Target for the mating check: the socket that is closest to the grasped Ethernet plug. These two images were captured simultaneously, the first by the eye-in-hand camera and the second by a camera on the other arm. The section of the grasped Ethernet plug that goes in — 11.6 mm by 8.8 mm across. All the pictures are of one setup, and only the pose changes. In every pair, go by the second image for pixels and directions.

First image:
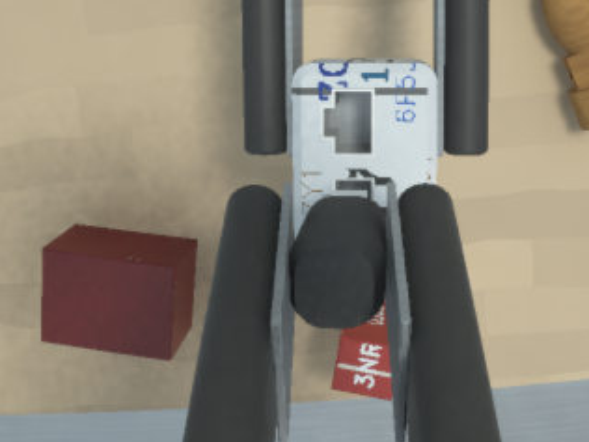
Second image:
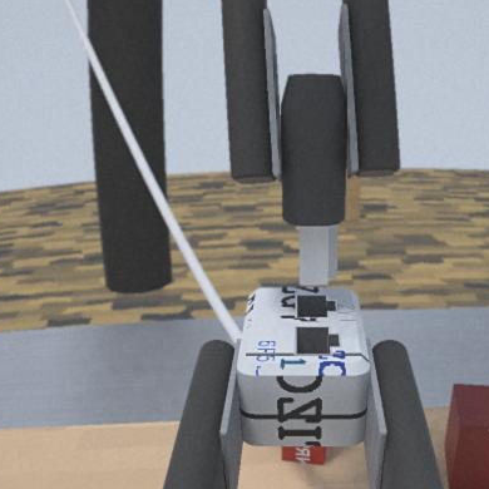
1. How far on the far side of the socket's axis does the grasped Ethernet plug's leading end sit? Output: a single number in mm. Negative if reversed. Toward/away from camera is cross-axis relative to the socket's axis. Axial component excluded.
0.1
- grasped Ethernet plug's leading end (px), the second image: [313, 275]

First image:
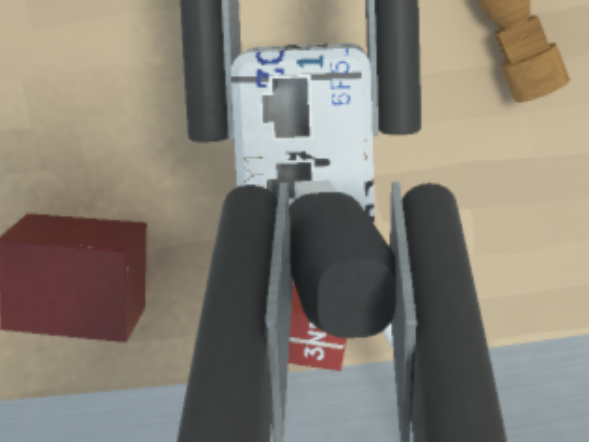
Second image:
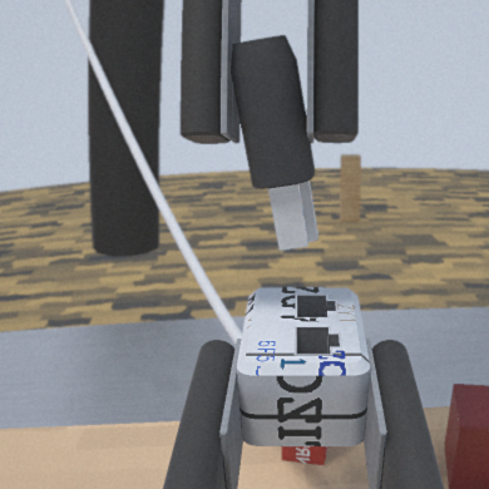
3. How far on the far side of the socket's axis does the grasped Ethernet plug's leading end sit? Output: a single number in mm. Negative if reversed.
0.0
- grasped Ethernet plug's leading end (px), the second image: [295, 241]
